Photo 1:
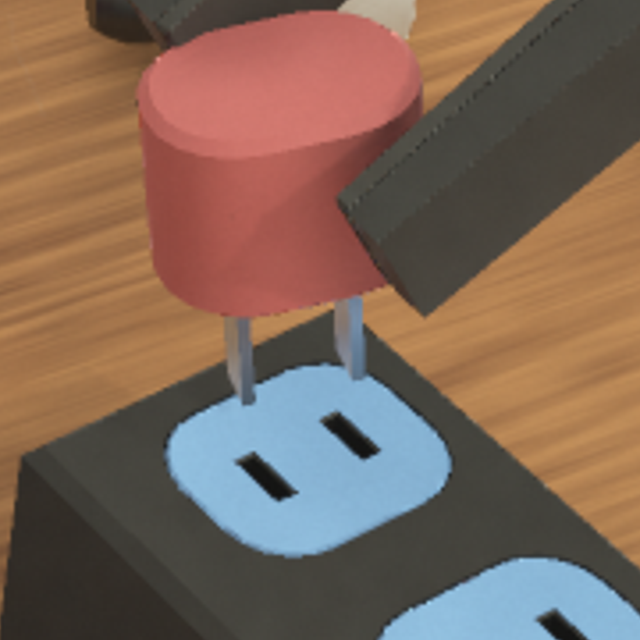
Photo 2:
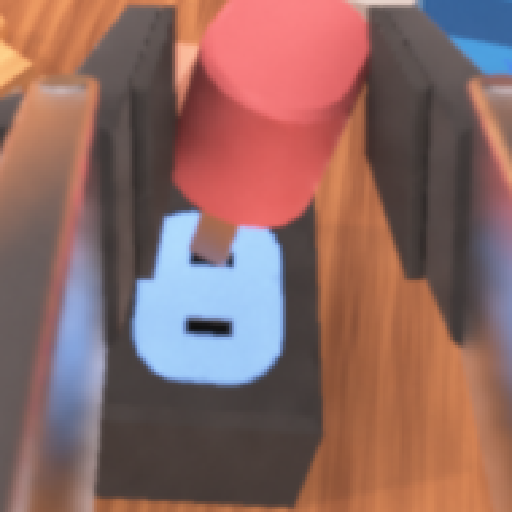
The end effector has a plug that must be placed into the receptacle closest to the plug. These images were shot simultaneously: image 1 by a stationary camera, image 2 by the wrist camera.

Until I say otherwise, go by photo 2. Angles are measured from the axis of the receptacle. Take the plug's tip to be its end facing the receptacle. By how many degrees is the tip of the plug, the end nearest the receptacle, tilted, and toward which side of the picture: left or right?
7° to the left

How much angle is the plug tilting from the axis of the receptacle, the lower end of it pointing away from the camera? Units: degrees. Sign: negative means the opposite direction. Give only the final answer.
-7

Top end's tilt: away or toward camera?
away

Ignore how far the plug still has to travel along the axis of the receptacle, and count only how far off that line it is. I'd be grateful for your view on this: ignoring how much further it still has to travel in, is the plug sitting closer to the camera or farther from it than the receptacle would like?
farther

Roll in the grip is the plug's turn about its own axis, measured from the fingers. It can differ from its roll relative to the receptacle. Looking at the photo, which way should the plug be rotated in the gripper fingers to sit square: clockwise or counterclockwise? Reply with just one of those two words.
counterclockwise

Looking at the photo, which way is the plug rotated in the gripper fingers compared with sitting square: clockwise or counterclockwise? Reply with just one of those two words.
clockwise

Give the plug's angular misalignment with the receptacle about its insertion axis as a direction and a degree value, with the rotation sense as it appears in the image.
clockwise 23 deg

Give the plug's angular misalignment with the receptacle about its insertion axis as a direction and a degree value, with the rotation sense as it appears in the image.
clockwise 23 deg
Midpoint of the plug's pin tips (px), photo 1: (296, 377)
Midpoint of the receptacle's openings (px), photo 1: (308, 455)
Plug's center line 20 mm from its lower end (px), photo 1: (287, 240)
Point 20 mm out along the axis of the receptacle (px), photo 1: (332, 329)
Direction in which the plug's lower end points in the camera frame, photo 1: [0.13, 0.78, 0.61]
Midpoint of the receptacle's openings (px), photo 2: (210, 291)
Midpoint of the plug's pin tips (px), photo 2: (222, 229)
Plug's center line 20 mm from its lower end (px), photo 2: (253, 148)
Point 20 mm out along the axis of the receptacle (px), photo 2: (221, 228)
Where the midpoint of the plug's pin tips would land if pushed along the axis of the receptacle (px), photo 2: (215, 272)
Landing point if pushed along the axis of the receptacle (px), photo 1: (280, 463)

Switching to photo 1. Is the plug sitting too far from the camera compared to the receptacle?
No
